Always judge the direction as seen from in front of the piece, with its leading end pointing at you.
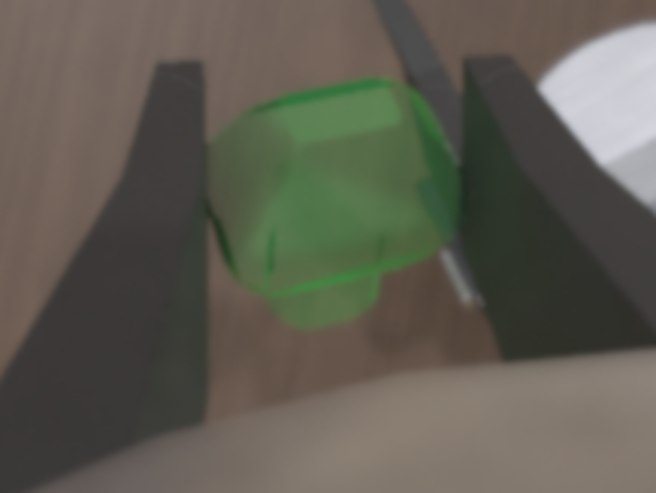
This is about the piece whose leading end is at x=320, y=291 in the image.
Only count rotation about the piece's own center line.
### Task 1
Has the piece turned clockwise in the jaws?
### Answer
yes
